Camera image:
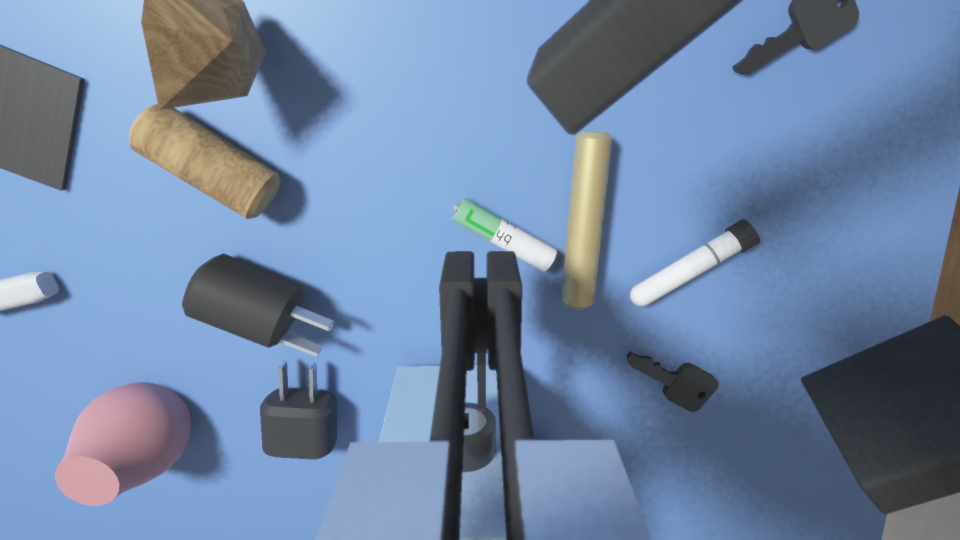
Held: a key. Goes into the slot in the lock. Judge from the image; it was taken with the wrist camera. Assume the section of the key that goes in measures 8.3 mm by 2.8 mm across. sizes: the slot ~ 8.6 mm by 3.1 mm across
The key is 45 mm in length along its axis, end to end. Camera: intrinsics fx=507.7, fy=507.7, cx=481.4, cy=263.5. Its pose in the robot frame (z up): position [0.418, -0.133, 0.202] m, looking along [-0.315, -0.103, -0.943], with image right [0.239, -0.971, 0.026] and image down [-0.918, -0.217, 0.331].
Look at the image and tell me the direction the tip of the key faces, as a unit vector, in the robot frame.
[-0.97, -0.25, 0.00]

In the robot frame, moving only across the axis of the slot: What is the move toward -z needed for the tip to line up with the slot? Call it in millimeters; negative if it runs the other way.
-4.6

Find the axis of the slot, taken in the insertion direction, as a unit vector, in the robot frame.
[-0.97, -0.25, 0.00]

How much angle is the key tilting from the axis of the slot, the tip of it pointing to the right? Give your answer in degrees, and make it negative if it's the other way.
0

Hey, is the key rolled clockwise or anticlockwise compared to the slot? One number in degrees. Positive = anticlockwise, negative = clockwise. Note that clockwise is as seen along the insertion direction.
-1

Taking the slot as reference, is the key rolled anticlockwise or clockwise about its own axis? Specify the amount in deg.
clockwise, 1°

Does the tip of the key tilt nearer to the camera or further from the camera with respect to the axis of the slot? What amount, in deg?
0°

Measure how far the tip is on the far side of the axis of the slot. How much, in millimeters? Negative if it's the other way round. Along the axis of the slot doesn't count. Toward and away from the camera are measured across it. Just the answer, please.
4.6

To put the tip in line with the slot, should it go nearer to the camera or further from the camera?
nearer

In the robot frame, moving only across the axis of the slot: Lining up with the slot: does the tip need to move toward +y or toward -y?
+y
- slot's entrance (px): (464, 421)
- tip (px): (481, 409)
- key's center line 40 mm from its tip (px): (480, 299)
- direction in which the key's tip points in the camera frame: [0.01, 0.94, 0.33]
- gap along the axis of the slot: 1.1 mm
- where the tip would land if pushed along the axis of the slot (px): (481, 412)
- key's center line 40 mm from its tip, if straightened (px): (480, 299)
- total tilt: 0°
